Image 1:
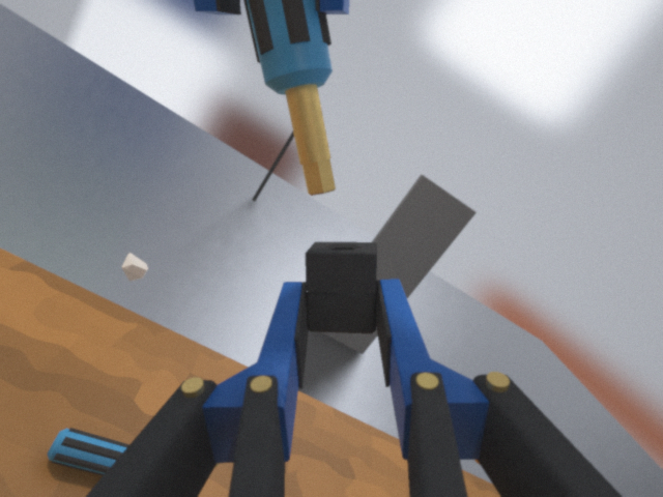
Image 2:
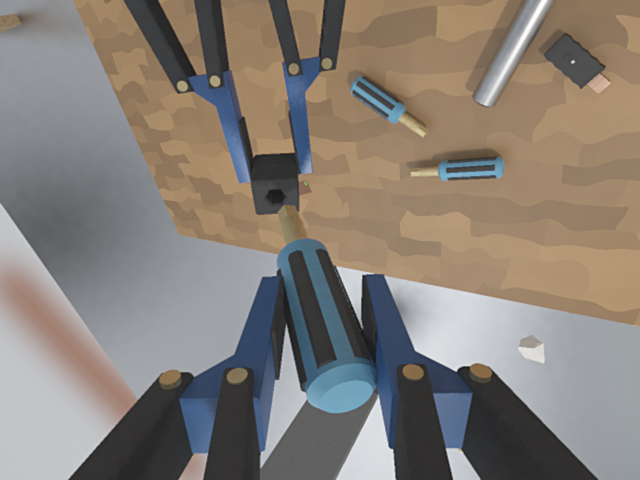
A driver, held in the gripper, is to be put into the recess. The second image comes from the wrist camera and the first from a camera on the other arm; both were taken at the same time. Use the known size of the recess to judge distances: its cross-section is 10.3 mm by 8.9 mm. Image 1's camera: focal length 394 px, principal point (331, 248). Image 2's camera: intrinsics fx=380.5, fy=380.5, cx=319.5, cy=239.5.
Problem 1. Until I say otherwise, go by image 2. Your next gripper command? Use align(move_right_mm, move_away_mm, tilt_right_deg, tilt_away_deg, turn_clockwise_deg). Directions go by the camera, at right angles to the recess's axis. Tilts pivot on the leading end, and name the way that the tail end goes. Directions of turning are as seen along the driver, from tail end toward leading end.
align(-5.9, 5.0, -10, 6, -15)
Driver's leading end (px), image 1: (321, 192)
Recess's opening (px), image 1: (343, 247)
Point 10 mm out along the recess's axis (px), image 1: (343, 217)
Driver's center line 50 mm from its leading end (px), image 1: (288, 24)
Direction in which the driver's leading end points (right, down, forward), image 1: [0.19, 0.95, 0.24]
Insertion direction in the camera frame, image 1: [0.01, 0.98, 0.19]
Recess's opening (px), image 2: (275, 197)
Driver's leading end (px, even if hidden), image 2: (287, 212)
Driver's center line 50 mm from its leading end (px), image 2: (311, 286)
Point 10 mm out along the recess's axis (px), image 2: (275, 209)
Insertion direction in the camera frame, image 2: [-0.06, -0.66, 0.75]
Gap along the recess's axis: 19 mm
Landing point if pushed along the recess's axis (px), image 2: (288, 189)
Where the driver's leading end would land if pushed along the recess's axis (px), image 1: (322, 249)

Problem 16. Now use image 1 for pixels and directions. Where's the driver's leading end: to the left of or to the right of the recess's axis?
Left
